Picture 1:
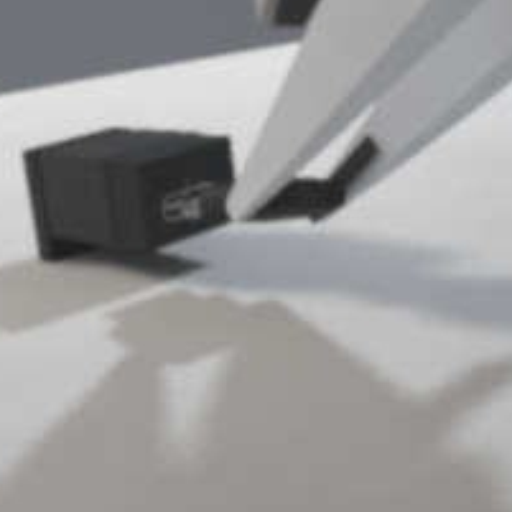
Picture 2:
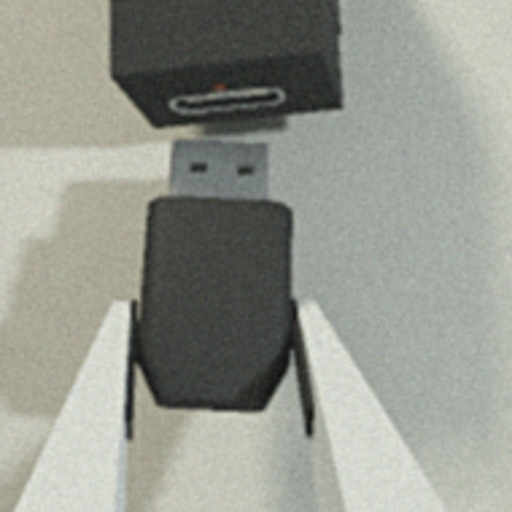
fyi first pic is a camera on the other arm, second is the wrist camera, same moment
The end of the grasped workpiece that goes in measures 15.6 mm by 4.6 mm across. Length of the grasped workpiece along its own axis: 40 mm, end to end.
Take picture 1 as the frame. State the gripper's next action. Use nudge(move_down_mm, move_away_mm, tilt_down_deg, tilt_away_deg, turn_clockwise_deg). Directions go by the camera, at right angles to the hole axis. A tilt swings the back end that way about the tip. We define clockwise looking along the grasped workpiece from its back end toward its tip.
nudge(-1.4, 0.7, 10, 5, -15)
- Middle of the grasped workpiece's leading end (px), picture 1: [205, 209]
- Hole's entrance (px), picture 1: [189, 201]
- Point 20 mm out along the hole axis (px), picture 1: [245, 209]
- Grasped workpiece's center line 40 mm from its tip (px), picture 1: [321, 193]
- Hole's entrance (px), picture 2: [227, 100]
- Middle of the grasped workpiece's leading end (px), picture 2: [222, 147]
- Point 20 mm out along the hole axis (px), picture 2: [230, 228]
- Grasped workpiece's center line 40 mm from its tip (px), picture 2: [210, 405]
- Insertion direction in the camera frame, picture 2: [-0.01, -0.96, 0.29]
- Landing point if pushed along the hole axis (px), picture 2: [221, 104]
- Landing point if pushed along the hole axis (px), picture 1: [186, 206]

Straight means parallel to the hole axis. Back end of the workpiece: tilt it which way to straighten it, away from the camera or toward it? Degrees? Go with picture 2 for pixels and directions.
Away from the camera, 10°

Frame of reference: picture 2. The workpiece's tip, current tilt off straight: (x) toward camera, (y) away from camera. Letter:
y

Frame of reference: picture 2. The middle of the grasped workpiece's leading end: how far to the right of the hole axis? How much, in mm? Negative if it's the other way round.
-1
